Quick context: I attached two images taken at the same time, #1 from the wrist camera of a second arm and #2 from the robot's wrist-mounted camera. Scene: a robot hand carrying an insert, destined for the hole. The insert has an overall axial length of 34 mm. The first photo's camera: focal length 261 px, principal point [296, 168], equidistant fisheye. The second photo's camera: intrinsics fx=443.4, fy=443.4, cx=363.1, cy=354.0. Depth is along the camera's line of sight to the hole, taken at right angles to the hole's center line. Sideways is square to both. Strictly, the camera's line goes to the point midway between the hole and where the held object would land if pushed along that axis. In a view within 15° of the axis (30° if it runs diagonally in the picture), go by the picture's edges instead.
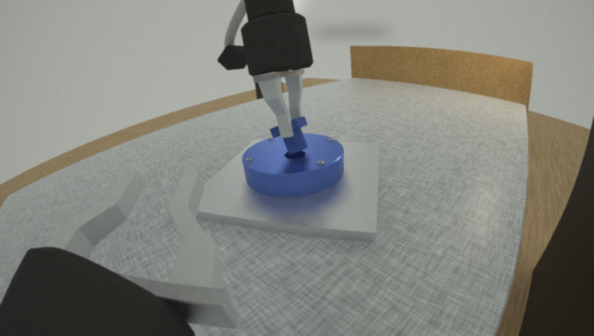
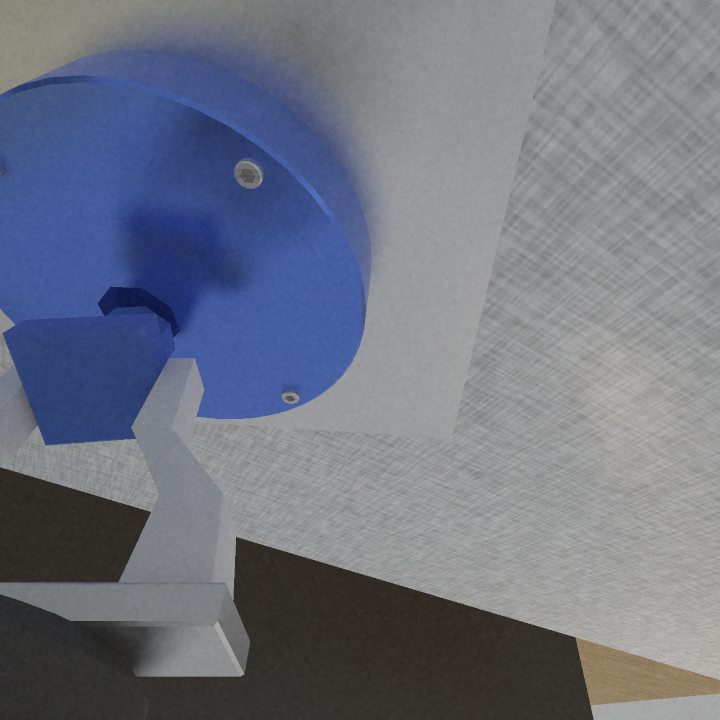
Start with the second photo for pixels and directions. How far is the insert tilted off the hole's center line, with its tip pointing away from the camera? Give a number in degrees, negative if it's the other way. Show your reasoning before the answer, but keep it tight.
If it were straight, the insert would be seen about 52° from end-on
It's seen about 30° from end-on
Its rear end leans 52 - 30 = 22° toward the camera, so its tip points away from the camera
=> 22
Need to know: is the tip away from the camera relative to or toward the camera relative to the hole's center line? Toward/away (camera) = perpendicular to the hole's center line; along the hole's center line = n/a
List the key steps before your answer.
The second photo: tip at [138, 338], hole at [139, 317]
The first photo: tip at [298, 150], hole at [294, 154]
Let g be the gap along the axis, d the offset away from the second photo's camera, and s the offset to the right in the second photo
s ≈ 3.1 mm
In the second photo it looks 5.8 mm out along the axis: 0.77 g + 0.64 d - 0.01 s = 5.8
In the first photo it looks 3.8 mm out along the axis: 0.92 g - 0.34 d + 0.2 s = 3.8
Solving: g = 4.7 mm, d = 3.4 mm
=> away
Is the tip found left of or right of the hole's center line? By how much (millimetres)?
right, 3.1 mm
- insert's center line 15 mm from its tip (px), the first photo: [293, 137]
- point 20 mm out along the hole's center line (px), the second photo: [108, 363]
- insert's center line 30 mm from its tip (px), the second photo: [97, 383]
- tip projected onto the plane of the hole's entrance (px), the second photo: [145, 328]
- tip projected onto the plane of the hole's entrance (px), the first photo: [298, 154]
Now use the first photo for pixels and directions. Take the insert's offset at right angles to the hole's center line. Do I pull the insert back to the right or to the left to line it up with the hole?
left
